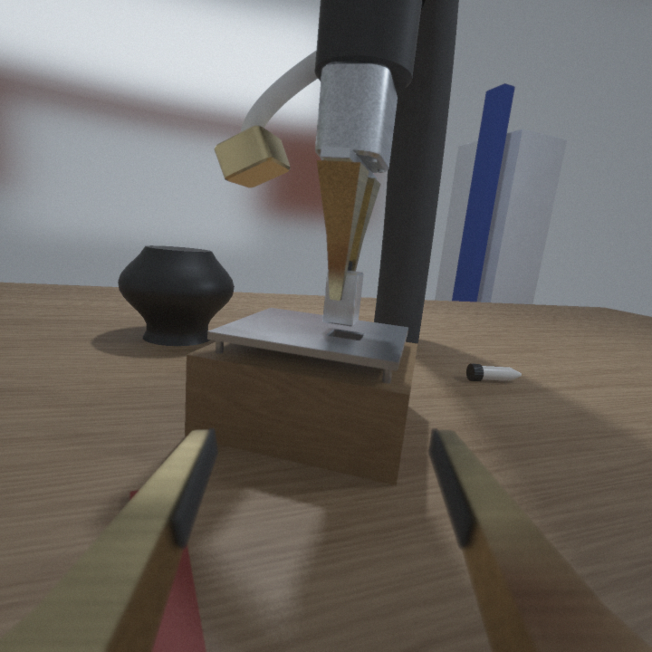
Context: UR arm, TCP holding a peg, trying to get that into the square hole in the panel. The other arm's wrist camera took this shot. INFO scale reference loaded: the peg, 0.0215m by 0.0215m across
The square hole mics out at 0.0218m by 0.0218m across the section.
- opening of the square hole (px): (346, 334)
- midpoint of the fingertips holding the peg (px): (340, 297)
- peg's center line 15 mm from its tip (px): (342, 300)
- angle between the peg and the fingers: 0°
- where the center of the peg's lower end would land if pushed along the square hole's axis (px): (339, 331)
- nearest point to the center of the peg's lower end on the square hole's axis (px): (347, 324)
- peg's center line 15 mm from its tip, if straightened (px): (342, 300)
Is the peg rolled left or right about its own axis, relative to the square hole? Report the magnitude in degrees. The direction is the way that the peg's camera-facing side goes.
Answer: left, 1°
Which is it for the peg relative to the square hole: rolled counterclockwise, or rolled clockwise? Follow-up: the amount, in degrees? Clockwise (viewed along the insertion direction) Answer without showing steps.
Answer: clockwise, 1°
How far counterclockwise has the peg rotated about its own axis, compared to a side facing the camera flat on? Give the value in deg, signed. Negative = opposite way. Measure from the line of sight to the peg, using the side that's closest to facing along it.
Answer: -12
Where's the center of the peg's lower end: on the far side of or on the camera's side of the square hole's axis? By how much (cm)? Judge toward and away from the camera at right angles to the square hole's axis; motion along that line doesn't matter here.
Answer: Hard to tell from this view: somewhere between 0.40 cm to the far side and 1.70 cm to the far side. I'd look again from closer, or from another side.
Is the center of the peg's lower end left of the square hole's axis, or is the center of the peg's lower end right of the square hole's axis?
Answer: left
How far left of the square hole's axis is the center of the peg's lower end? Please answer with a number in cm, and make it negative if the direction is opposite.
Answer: 0.47
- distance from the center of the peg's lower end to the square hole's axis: 0.91 cm
